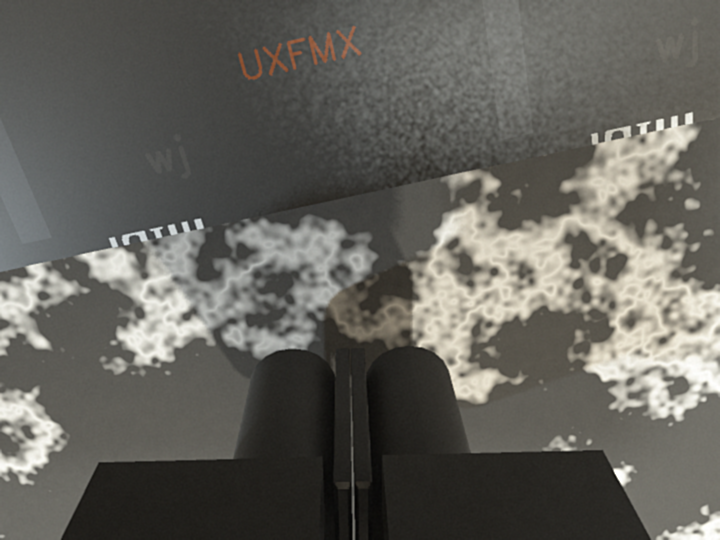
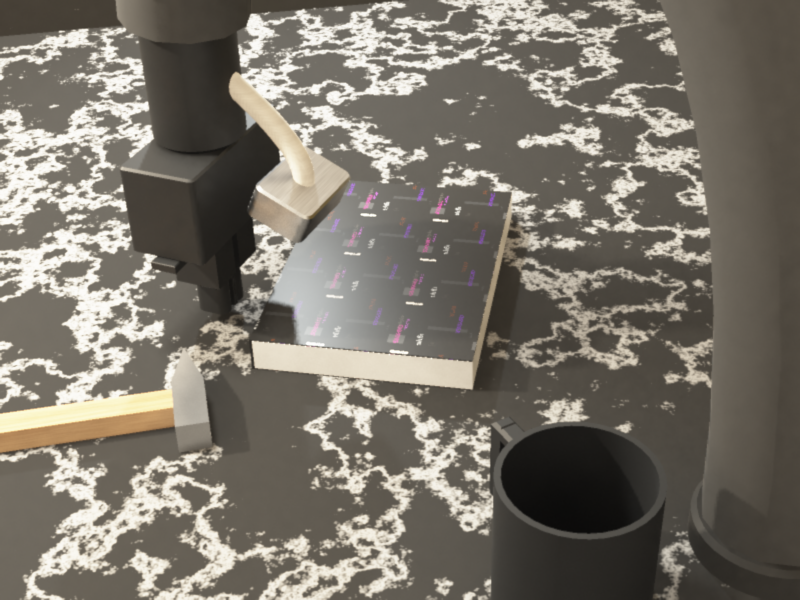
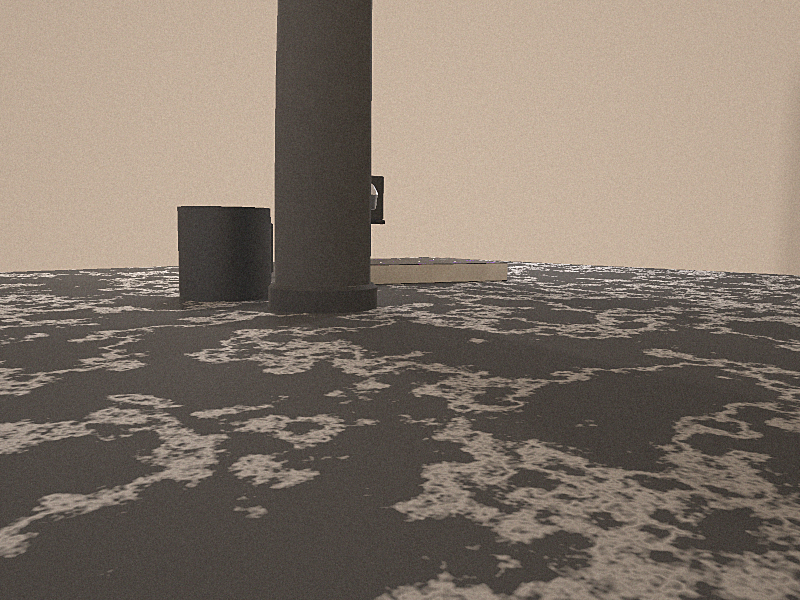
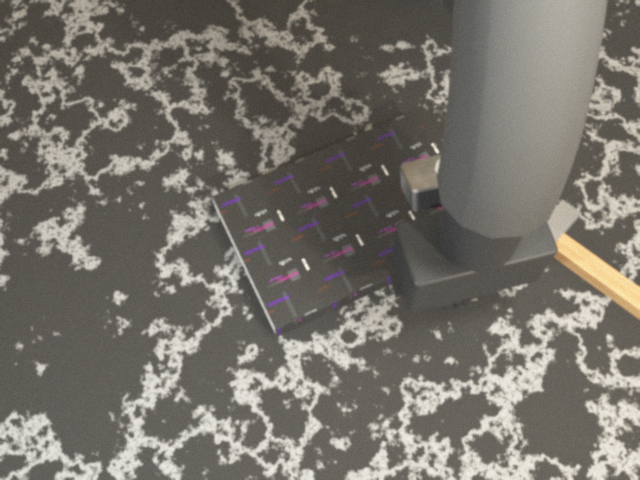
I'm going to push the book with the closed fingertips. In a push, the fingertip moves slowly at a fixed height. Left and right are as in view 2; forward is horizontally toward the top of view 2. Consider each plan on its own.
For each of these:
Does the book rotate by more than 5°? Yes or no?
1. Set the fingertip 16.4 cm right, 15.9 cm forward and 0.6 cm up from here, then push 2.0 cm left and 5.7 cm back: No
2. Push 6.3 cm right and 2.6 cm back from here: Yes
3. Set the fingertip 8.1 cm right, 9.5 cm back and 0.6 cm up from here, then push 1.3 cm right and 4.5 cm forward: No
